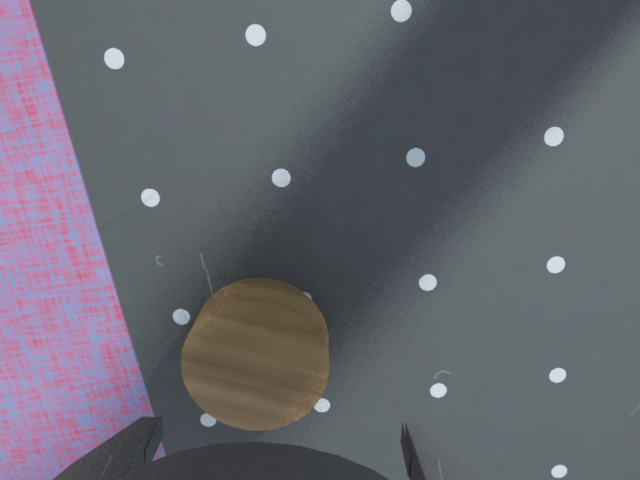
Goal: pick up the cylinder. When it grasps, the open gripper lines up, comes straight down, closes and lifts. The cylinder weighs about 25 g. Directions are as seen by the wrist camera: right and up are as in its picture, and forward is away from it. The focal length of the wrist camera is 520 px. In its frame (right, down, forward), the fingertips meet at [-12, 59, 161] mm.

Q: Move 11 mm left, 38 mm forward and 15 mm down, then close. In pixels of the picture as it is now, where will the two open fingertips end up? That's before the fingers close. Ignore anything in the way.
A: [164, 430] and [358, 434]

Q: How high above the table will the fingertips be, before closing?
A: 12 mm

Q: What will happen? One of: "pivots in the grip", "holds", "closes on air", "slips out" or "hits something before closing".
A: closes on air
